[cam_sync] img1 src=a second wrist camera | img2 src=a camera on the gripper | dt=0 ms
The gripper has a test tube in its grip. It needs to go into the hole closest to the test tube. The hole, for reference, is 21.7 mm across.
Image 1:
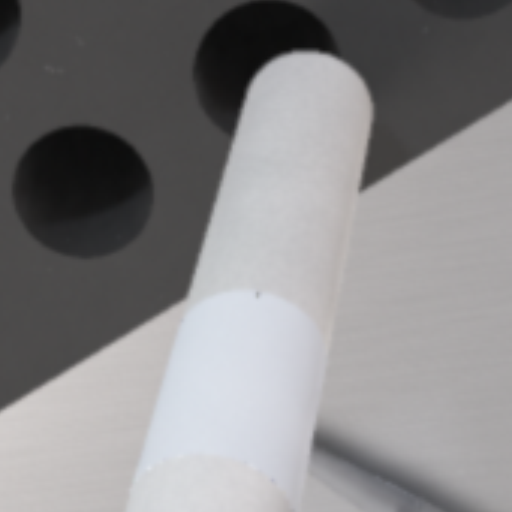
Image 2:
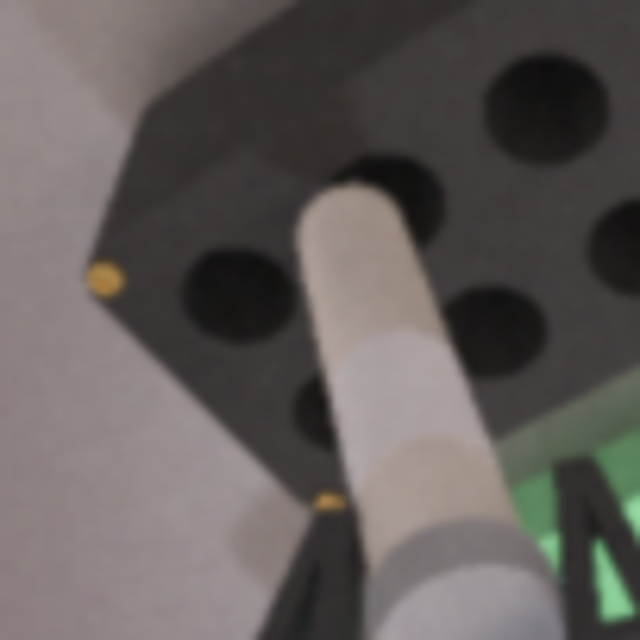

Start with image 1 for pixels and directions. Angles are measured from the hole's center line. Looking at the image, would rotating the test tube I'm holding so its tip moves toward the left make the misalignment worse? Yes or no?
No
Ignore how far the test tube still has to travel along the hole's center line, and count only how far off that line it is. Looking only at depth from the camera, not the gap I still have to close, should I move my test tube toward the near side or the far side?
Toward the near side.
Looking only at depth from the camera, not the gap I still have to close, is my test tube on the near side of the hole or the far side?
It's on the far side.
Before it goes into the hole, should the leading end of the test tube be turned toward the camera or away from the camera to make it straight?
away
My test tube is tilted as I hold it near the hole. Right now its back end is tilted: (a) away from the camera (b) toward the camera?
a
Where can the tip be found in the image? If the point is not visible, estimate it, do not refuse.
(309, 107)
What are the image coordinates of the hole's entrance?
(267, 73)
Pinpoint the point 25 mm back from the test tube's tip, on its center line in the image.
(286, 205)
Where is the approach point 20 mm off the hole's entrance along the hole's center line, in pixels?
(271, 124)
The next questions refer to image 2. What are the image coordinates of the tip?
(349, 233)
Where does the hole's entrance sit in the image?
(385, 206)
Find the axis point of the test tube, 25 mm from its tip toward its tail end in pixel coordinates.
(368, 294)
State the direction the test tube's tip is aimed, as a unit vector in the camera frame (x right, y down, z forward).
[-0.18, -0.53, 0.83]
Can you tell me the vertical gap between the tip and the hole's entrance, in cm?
1.05
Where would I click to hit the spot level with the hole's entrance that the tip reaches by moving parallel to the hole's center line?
(352, 201)
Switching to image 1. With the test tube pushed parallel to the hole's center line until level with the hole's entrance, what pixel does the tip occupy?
(305, 80)
